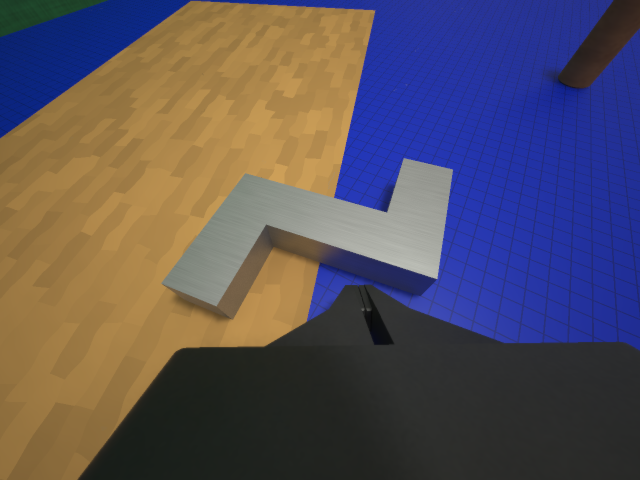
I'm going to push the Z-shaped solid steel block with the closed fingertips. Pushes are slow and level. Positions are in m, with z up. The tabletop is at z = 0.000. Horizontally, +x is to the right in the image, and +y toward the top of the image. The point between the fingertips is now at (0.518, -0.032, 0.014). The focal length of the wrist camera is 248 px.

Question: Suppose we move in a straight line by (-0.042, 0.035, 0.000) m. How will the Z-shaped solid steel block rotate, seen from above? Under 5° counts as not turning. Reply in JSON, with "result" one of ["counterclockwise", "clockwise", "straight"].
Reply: {"result": "clockwise"}

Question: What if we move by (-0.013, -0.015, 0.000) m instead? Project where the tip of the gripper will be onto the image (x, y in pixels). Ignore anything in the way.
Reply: (325, 333)

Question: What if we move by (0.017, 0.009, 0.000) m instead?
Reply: (397, 274)
